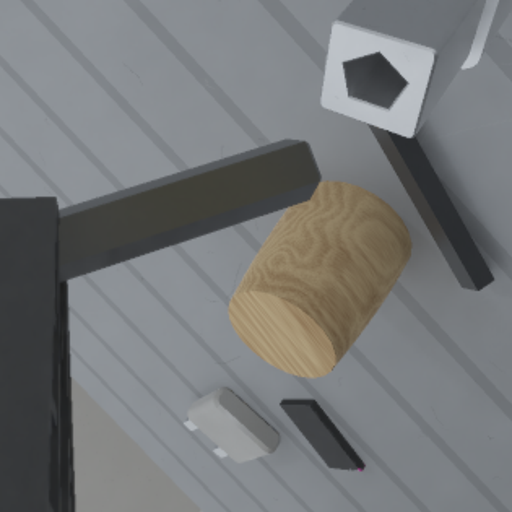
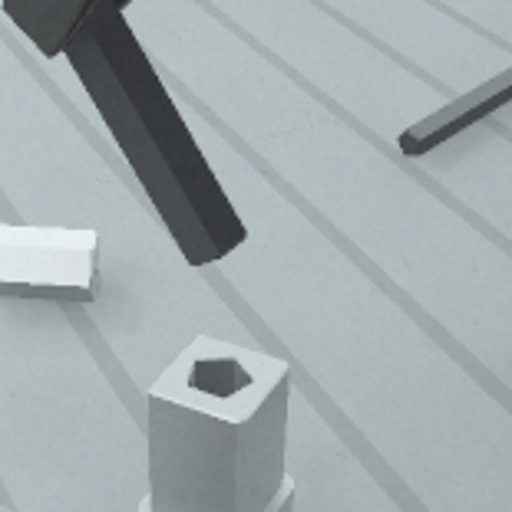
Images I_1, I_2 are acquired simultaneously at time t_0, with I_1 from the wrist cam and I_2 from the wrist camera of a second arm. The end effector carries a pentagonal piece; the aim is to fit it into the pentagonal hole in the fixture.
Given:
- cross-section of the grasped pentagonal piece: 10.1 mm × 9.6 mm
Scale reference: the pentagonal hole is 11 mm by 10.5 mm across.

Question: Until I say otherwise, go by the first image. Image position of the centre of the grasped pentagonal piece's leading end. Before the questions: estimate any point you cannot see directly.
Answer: (306, 165)
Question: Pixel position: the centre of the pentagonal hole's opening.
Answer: (373, 81)
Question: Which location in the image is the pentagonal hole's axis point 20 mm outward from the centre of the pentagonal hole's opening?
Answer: (320, 150)
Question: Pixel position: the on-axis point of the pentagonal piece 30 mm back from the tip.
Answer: (119, 225)
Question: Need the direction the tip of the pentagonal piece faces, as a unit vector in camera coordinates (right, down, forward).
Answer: [0.94, -0.29, 0.19]
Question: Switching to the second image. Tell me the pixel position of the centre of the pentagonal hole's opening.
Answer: (219, 375)
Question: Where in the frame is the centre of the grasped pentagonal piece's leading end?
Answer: (220, 251)
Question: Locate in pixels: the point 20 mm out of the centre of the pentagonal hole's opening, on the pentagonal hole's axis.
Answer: (221, 274)
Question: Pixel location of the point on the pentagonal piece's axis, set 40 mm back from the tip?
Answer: (86, 20)
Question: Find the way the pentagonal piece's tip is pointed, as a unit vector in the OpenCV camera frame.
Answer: [0.50, 0.82, 0.26]
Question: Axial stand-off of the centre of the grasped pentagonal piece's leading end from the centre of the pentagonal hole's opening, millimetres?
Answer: 24.3 mm
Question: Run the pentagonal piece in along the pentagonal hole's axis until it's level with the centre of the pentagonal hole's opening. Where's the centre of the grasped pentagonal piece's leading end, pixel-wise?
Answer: (218, 375)
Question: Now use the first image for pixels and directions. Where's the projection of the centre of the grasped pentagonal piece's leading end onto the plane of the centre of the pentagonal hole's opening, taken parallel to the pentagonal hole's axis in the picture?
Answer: (371, 81)
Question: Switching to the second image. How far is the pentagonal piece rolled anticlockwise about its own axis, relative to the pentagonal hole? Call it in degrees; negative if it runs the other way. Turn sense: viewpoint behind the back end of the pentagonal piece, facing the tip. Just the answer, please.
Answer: 0
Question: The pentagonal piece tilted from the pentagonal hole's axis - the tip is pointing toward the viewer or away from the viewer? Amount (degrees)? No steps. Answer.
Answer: toward, 17°
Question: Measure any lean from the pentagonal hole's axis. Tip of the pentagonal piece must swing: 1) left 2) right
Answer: 1
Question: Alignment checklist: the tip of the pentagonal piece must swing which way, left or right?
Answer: left
